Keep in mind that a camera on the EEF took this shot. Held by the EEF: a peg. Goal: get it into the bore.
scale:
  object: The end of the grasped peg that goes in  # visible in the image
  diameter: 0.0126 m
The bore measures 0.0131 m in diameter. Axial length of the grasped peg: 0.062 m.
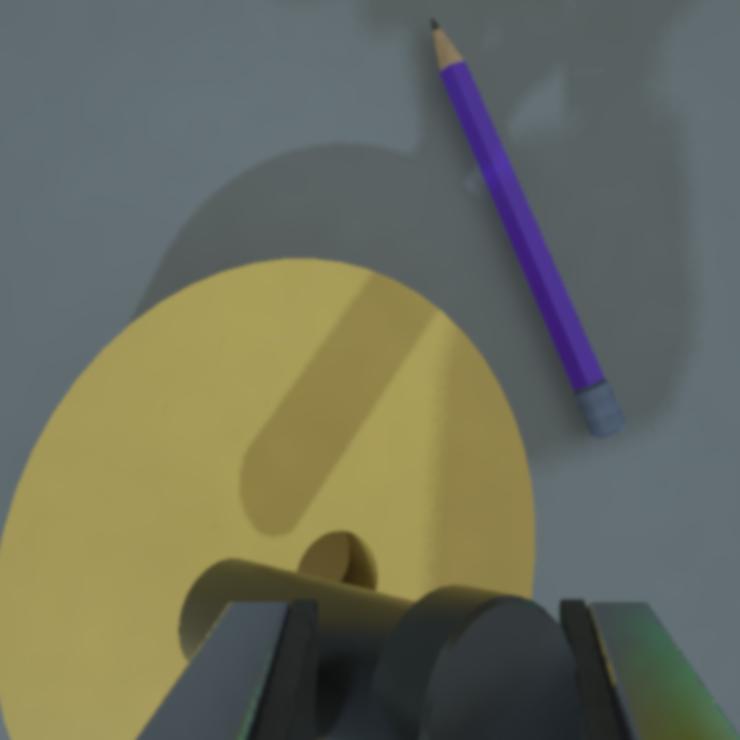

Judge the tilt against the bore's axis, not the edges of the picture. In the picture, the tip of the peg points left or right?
left
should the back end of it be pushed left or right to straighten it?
left
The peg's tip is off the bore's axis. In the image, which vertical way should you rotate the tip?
Up
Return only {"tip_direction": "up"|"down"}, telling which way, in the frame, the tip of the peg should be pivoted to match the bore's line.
{"tip_direction": "up"}
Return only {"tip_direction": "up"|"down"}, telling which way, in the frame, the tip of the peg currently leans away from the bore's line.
{"tip_direction": "down"}
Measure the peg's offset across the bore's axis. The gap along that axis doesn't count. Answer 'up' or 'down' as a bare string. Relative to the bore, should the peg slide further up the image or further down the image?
up
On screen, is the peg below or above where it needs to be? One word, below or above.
below
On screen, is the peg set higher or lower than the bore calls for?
lower
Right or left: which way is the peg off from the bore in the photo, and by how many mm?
Left, 17.3 mm
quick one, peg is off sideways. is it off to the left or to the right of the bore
to the left
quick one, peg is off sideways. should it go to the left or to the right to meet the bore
to the right
